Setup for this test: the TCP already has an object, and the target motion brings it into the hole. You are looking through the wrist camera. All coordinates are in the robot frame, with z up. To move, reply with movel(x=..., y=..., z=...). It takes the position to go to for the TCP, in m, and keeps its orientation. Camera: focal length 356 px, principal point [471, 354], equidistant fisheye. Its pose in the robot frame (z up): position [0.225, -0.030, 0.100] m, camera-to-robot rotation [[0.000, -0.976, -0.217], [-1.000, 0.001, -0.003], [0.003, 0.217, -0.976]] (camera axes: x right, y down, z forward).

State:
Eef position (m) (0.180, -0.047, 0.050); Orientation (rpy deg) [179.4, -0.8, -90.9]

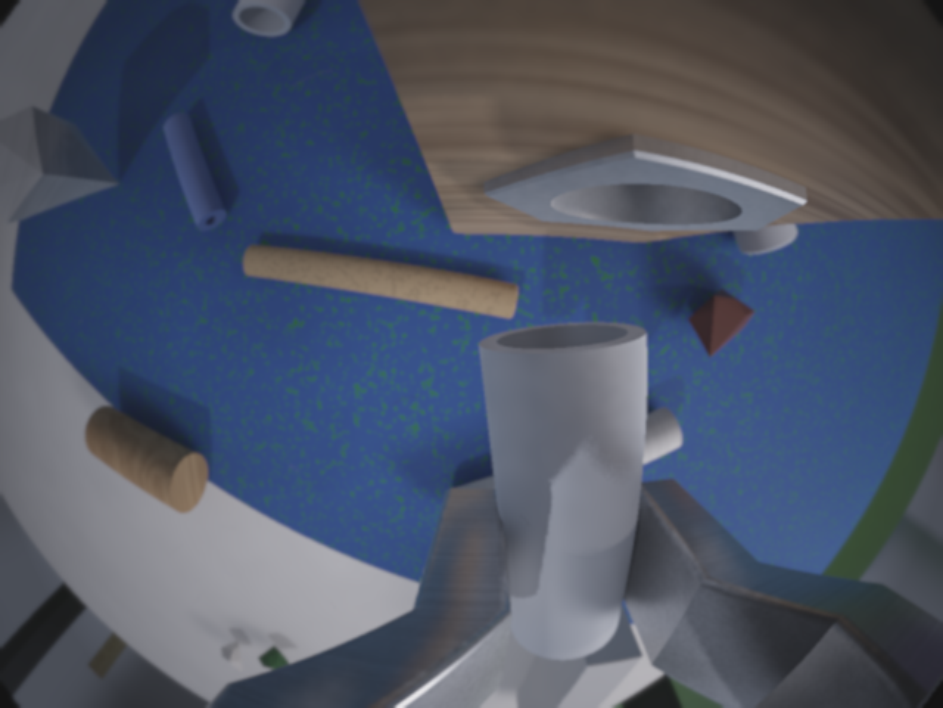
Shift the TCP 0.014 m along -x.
movel(x=0.166, y=-0.047, z=0.050)

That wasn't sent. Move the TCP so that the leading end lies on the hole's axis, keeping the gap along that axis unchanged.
movel(x=0.180, y=-0.058, z=0.052)
